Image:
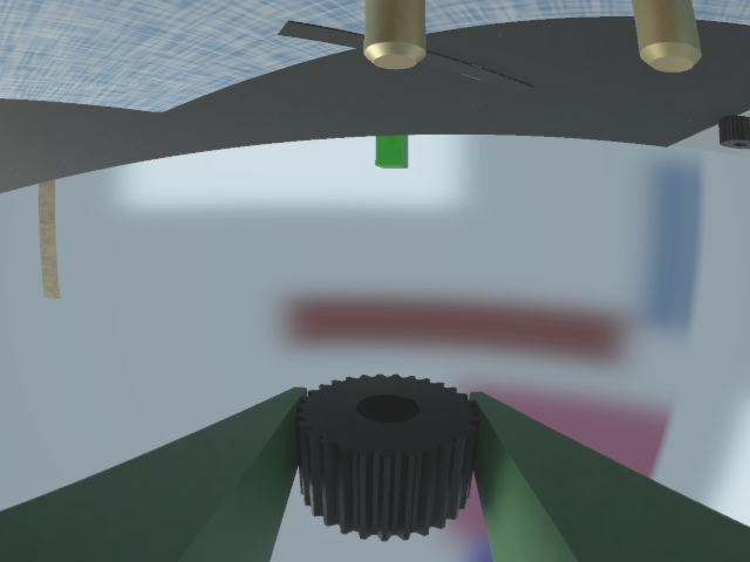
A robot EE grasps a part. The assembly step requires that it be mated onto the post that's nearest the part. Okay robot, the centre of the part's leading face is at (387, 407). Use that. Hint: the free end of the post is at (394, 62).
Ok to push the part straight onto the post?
Yes. It's lined up and straight, so slide it straight on.
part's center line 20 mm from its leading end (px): (385, 481)
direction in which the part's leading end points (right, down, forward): [0.02, -0.99, -0.16]
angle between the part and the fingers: 90°
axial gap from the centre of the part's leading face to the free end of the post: 71.6 mm
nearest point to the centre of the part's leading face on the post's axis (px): (388, 407)
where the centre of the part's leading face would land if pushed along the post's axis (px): (394, 62)
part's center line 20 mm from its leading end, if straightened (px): (385, 481)
